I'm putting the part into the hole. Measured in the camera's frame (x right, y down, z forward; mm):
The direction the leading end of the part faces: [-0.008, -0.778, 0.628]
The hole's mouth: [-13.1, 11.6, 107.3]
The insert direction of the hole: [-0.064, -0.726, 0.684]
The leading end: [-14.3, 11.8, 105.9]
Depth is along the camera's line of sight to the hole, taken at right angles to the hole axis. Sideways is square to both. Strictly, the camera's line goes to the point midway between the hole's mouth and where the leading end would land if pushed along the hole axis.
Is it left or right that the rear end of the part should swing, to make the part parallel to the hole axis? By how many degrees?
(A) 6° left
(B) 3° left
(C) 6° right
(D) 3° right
D
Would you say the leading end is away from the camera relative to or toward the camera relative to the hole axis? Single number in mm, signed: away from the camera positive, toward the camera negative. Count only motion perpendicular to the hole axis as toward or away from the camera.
-0.7
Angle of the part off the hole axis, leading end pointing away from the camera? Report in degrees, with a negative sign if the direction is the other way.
-5
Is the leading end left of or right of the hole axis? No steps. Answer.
left
